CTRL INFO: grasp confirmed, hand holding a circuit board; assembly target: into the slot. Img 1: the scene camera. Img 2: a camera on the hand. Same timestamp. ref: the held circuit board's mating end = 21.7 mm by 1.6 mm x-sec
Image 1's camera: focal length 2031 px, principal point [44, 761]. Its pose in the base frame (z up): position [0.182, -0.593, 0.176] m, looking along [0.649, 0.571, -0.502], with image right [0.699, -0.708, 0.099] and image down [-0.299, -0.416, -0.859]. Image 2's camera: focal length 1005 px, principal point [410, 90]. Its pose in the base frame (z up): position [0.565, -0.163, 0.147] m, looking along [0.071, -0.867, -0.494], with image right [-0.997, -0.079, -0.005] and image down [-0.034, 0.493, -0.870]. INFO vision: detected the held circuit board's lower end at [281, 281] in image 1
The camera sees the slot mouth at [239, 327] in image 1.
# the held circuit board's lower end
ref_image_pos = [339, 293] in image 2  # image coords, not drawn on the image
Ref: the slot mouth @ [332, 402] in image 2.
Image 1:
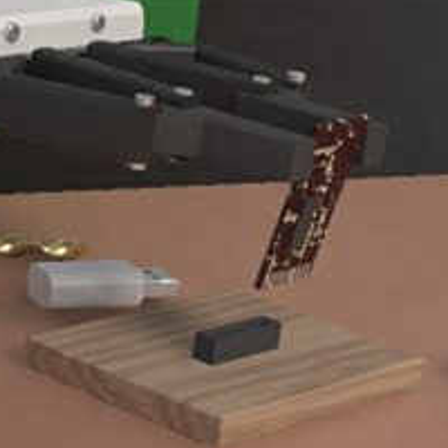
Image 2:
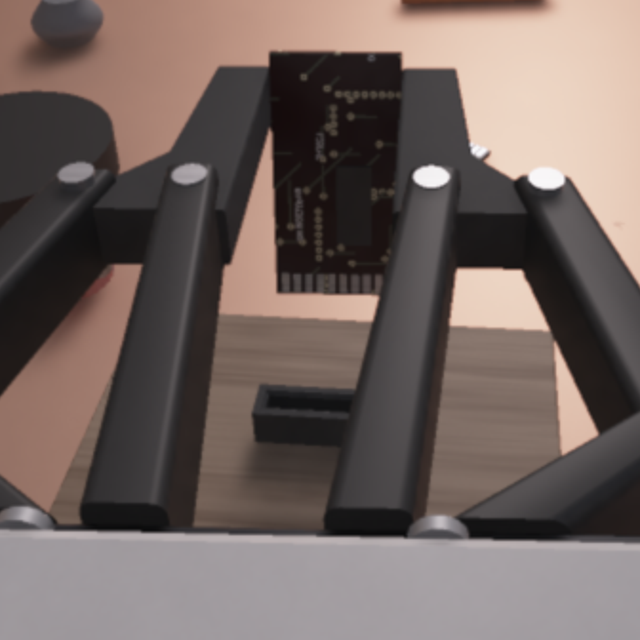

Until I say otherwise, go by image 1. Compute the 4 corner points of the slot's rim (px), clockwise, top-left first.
[206, 332], [263, 318], [272, 321], [214, 336]
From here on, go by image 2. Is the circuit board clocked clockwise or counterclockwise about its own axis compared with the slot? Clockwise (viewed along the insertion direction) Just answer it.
Counterclockwise
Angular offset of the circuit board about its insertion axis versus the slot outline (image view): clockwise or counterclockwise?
counterclockwise
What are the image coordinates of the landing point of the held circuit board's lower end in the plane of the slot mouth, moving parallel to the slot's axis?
[342, 357]
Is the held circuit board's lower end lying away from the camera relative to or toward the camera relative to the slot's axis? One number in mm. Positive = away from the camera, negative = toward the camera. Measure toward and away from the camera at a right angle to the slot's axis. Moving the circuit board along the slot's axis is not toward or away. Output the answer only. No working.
10.6
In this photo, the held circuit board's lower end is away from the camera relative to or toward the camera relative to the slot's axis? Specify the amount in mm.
Away, 10.6 mm
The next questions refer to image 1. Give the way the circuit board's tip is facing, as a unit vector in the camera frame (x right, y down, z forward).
[-0.26, 0.74, 0.62]
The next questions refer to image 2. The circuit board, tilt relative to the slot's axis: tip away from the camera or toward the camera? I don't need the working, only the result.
Toward
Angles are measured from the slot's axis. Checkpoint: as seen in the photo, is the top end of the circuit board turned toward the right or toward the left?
right
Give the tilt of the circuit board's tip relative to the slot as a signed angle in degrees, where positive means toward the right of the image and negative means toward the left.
-2°
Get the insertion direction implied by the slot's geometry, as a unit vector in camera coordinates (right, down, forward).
[0.01, 0.87, 0.49]
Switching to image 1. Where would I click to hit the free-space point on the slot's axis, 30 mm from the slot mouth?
[257, 210]
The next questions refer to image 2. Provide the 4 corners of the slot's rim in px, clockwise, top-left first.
[268, 392], [400, 400], [398, 413], [264, 405]
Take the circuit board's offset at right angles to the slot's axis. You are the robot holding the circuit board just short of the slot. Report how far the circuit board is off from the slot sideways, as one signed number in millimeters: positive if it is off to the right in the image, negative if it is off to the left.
+2.2 mm
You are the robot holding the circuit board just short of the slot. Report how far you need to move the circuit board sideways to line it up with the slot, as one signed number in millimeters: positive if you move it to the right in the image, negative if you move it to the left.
-2.2 mm
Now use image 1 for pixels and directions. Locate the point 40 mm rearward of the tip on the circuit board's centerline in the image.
[337, 132]
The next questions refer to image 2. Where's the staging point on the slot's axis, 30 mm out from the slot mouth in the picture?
[324, 266]
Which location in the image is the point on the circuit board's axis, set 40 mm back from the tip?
[336, 71]
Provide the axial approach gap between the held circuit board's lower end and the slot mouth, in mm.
15.0 mm
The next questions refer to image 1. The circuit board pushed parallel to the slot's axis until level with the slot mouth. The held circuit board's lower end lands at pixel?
[271, 339]
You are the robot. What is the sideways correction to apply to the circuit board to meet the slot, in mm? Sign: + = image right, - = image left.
-8.6 mm
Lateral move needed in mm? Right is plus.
-8.6 mm
